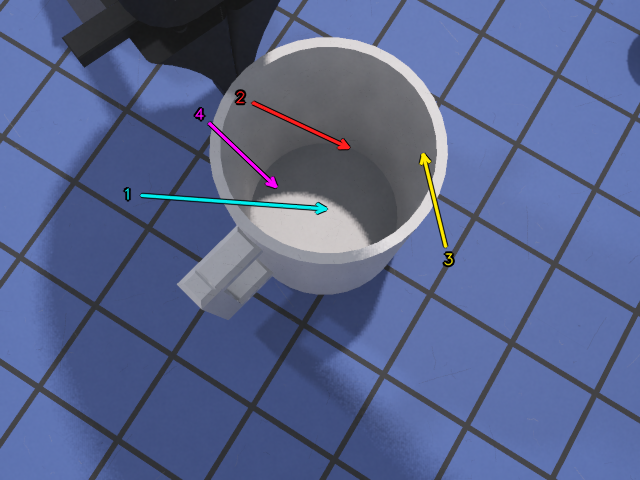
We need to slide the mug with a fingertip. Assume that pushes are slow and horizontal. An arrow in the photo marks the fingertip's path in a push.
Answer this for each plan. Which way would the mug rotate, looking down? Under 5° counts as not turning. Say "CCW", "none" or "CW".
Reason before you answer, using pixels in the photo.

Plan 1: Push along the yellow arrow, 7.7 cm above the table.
Center of mass: (315, 202)
Path: (445, 246) to (423, 154)
Looking along the push, its line passes 4.0 cm right of the center of mass.
Pushing on the right turns it counterclockwise.
Answer: CCW
